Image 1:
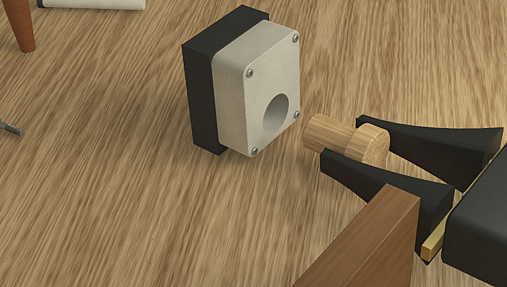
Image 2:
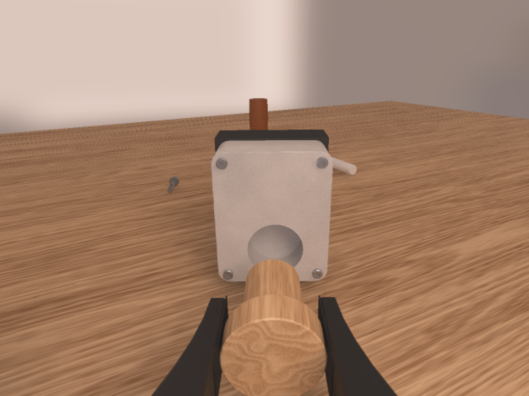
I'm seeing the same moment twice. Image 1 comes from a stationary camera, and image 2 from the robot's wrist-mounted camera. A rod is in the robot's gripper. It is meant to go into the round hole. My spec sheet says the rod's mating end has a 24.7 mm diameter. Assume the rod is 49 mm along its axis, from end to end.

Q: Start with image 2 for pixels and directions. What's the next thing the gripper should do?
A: It's lined up and straight, so push it straight in.
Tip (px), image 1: (310, 129)
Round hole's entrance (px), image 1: (275, 114)
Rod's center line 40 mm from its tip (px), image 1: (362, 151)
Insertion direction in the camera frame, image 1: [-0.79, -0.36, 0.50]
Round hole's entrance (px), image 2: (275, 249)
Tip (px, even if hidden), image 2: (272, 280)
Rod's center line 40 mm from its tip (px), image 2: (273, 342)
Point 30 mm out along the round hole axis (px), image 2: (276, 281)
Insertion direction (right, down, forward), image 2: [0.00, -0.36, 0.93]
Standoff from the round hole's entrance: 30 mm
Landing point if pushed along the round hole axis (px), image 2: (272, 249)
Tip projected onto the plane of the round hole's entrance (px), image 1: (274, 114)
